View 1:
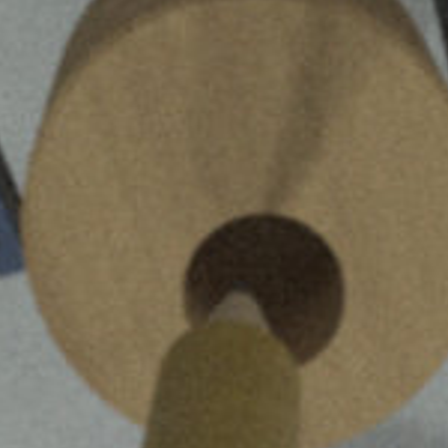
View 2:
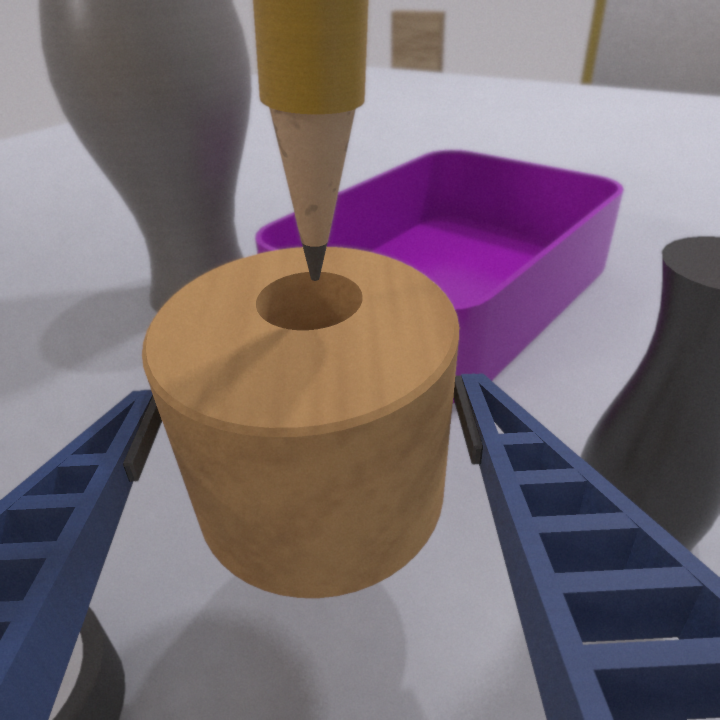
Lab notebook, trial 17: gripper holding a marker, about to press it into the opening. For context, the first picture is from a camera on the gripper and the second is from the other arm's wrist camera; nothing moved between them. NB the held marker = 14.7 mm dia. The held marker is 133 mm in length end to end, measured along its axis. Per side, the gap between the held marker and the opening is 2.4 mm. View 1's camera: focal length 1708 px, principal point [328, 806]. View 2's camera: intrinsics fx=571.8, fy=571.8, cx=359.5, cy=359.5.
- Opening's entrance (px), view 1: [264, 296]
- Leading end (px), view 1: [242, 289]
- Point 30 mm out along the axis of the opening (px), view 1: [272, 392]
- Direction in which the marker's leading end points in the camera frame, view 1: [0.01, -0.60, 0.80]
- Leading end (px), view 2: [315, 278]
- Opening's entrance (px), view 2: [309, 298]
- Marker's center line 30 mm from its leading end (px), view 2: [312, 90]
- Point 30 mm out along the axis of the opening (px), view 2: [291, 130]
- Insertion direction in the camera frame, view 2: [0.03, 0.78, 0.63]
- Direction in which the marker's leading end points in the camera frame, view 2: [-0.04, 0.78, 0.63]
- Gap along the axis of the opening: 6 mm
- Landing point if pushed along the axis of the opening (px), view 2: [318, 309]
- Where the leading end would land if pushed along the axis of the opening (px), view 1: [241, 271]
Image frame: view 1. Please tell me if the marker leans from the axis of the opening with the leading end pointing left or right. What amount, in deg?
Right, 4 degrees
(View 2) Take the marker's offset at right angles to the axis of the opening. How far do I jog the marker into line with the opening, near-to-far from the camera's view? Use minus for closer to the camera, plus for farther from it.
+4 mm
